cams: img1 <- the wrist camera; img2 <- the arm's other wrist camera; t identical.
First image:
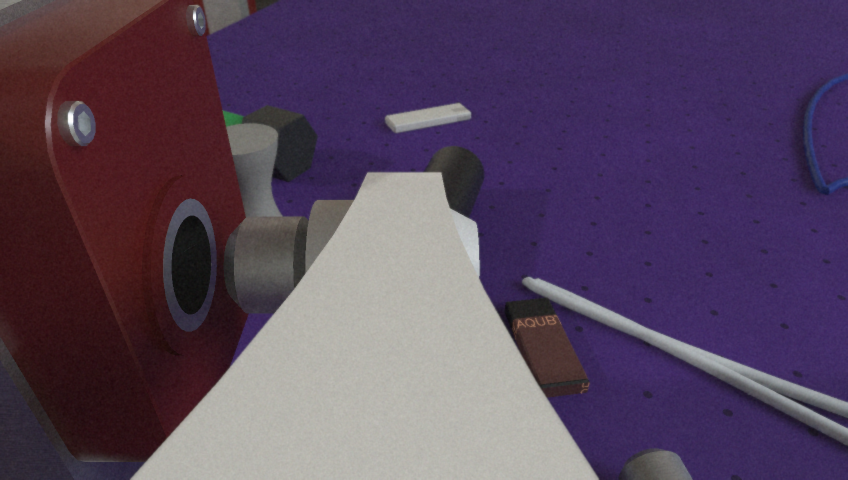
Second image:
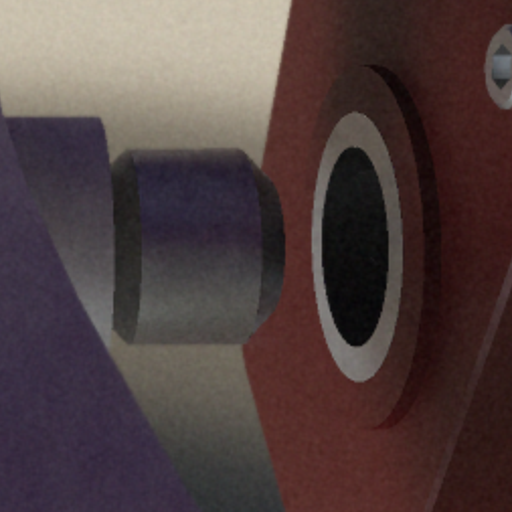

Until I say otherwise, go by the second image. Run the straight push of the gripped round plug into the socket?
Yes. It's lined up and straight, so guide it straight in.
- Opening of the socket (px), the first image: (192, 264)
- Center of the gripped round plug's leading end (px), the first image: (235, 265)
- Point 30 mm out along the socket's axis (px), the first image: (371, 264)
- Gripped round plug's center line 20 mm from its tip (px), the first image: (354, 264)
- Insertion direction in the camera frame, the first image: [-1.00, 0.00, 0.00]
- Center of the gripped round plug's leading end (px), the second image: (266, 245)
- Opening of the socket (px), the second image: (352, 246)
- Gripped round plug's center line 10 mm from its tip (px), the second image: (145, 246)
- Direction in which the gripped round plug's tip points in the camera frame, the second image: [1.00, 0.00, 0.00]
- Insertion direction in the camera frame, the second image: [1.00, 0.00, 0.00]
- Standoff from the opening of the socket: 7 mm
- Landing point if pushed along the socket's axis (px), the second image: (352, 245)
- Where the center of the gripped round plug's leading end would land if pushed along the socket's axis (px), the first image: (192, 265)
